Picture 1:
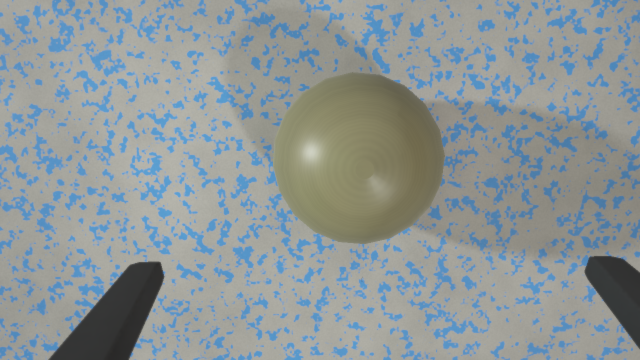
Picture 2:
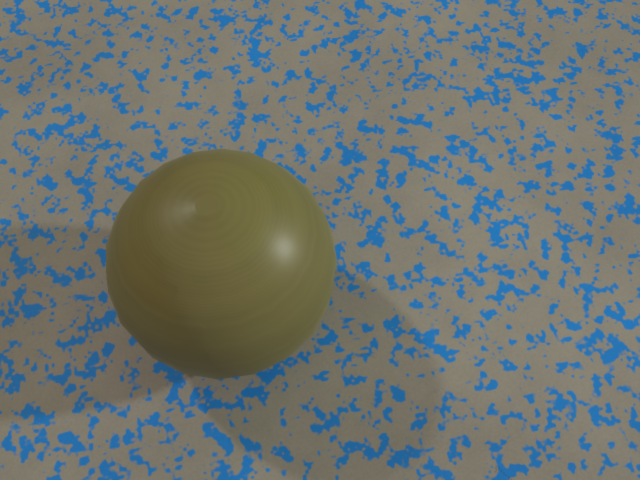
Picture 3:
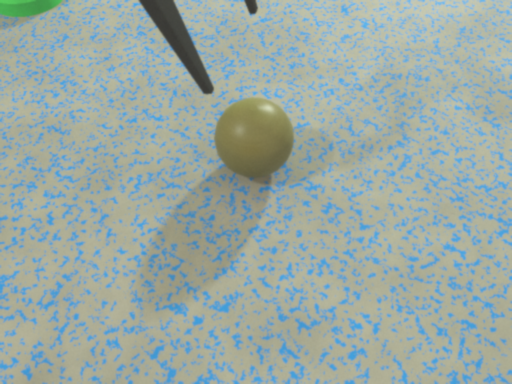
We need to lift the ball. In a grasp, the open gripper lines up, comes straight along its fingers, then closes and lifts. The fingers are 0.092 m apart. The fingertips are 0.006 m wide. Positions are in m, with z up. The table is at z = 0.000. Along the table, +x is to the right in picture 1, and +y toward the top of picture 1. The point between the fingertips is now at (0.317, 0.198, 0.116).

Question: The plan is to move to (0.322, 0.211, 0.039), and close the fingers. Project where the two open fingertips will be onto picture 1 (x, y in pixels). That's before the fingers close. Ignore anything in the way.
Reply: (247, 167) and (487, 164)

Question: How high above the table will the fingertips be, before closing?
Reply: 0.039 m

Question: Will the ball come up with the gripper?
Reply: Yes.
